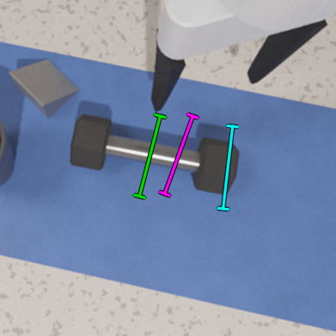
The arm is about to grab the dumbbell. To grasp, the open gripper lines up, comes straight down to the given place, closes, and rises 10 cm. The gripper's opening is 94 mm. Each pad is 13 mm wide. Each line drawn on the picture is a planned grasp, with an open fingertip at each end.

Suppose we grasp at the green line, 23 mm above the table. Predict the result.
It's held firmly, and lifts cleanly.
